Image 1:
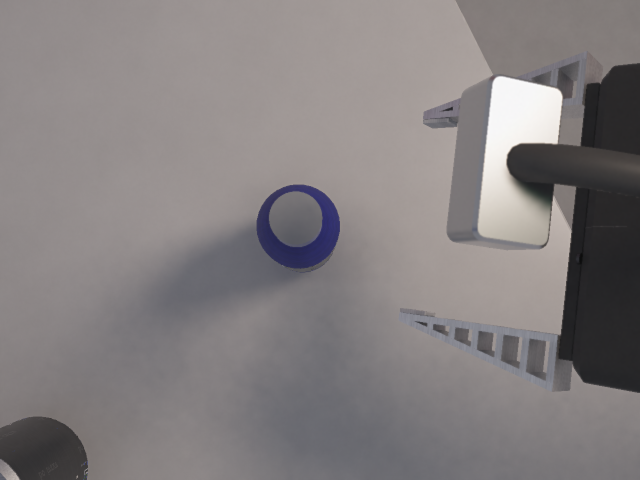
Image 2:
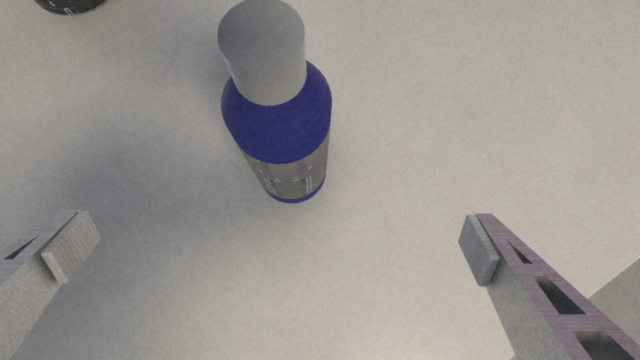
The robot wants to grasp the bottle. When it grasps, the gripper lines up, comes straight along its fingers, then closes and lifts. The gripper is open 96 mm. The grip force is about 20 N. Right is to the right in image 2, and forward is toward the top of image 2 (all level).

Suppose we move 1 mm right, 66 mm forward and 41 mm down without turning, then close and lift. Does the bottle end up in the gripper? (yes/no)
yes

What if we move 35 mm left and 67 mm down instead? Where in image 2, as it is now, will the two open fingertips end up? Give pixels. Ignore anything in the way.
[109, 246] and [323, 248]

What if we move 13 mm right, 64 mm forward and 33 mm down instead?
[207, 78] and [443, 81]

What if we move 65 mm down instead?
[186, 246] and [402, 248]

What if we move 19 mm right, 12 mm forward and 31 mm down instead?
[207, 203] and [474, 206]

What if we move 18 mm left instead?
[26, 224] and [393, 227]

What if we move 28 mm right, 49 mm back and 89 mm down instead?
[252, 356] and [455, 357]

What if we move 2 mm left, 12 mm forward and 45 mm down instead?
[166, 212] and [408, 214]
